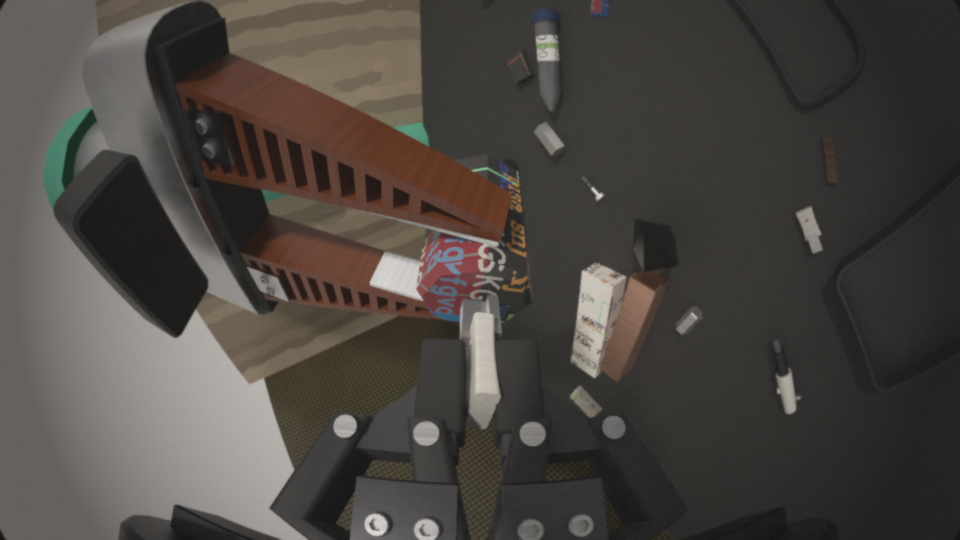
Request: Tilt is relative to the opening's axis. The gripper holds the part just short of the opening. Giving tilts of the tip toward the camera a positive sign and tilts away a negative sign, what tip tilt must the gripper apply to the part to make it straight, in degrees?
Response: +16°
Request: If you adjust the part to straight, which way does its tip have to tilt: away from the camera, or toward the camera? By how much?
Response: Toward the camera, 16 degrees
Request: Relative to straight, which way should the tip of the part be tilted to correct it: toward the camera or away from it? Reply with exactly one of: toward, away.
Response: toward
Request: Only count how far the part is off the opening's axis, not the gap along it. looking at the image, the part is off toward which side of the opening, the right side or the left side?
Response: the left side
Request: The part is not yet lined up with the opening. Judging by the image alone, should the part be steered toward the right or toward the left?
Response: Toward the right
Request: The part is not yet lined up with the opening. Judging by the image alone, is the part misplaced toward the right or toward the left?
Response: Toward the left
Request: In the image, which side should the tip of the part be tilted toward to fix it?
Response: Right
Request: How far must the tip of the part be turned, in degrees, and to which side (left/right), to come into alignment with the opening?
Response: 2 degrees, right
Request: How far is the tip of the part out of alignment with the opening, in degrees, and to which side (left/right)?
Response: 2 degrees, left
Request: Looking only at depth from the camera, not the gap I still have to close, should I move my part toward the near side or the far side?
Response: Toward the far side.
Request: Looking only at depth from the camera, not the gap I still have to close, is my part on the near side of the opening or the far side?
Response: It's on the near side.
